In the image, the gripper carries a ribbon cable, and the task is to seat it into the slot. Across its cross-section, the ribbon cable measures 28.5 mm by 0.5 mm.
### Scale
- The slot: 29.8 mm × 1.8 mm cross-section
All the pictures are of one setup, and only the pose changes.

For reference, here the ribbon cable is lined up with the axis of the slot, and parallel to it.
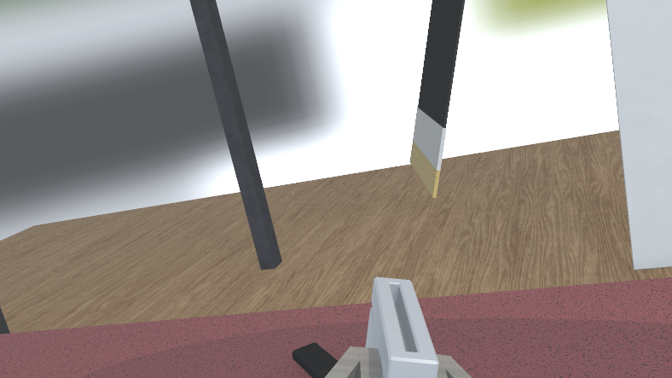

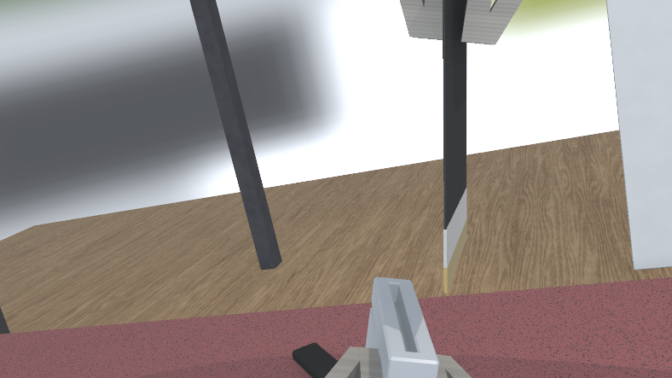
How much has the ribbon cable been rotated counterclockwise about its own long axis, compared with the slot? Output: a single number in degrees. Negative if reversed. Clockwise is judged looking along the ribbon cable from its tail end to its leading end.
-17
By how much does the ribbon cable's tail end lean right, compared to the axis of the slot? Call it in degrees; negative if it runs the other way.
-9
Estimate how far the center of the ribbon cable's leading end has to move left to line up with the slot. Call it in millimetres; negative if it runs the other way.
8
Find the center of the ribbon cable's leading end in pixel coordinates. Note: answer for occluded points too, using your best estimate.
[456, 263]

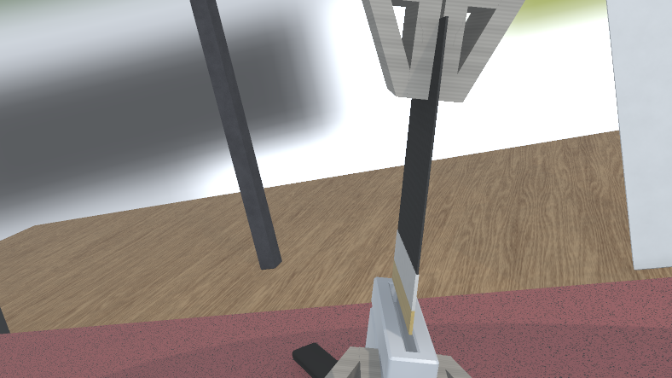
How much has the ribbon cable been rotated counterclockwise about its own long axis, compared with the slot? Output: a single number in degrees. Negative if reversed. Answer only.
0
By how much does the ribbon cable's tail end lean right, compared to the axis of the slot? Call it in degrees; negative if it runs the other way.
-2
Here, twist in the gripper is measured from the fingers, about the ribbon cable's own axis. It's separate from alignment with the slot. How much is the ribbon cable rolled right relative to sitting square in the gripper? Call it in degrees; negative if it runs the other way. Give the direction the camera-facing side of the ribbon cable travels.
0
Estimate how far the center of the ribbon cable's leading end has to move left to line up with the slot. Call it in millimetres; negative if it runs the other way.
0
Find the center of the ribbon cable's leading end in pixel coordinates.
[400, 303]

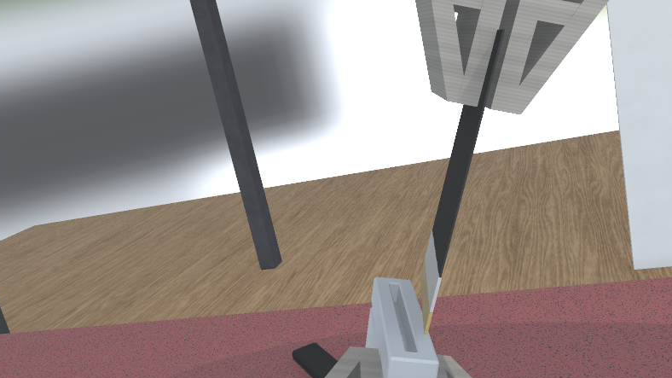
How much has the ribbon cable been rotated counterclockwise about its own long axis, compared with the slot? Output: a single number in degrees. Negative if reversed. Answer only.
-6
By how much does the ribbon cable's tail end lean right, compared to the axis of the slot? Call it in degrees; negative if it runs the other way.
5
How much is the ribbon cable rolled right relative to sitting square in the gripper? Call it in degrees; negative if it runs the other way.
-6
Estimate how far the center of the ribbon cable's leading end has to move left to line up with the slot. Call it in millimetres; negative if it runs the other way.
3
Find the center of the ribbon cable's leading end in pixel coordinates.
[423, 302]

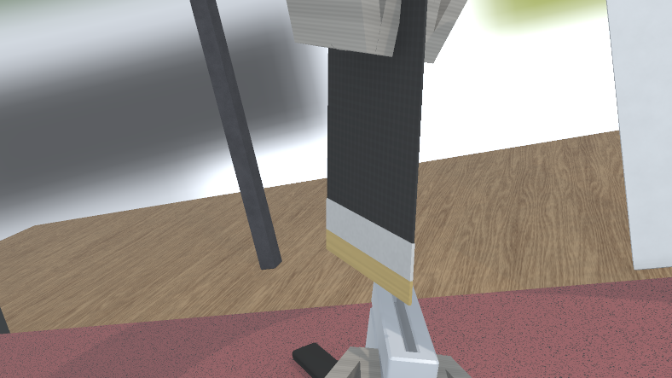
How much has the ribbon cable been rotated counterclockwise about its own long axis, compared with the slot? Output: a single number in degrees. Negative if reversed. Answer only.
27
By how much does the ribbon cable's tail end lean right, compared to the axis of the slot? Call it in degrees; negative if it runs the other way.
-5
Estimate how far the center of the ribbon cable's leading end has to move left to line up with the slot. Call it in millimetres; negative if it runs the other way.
-7
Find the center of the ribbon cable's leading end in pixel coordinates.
[364, 273]

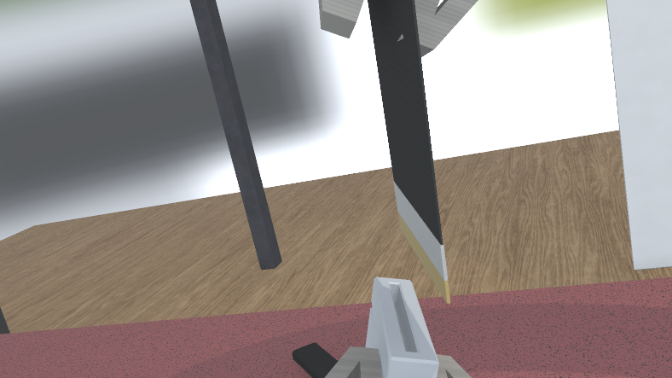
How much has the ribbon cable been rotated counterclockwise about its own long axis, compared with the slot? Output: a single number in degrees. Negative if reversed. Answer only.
8
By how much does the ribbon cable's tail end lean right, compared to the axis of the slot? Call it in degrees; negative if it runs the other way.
-14
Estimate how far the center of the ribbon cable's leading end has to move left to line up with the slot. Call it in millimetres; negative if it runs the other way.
2
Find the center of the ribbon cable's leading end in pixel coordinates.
[422, 262]
